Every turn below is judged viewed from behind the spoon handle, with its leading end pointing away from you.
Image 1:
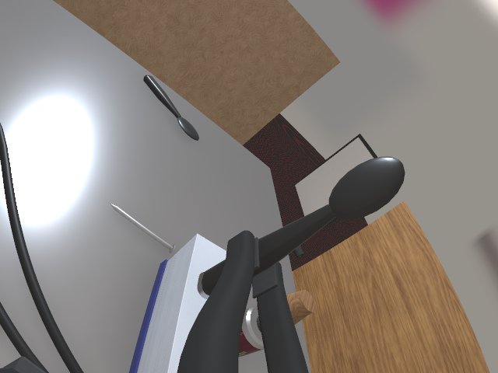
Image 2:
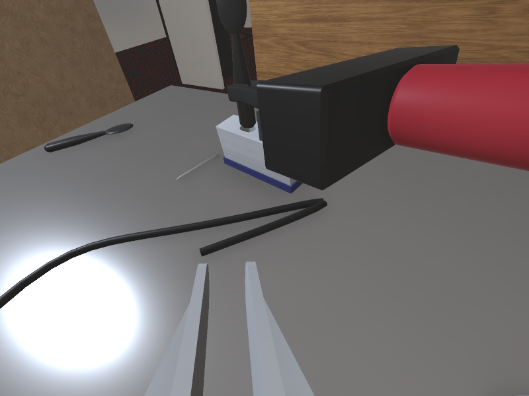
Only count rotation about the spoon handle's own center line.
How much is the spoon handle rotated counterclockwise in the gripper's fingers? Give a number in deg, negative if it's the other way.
24
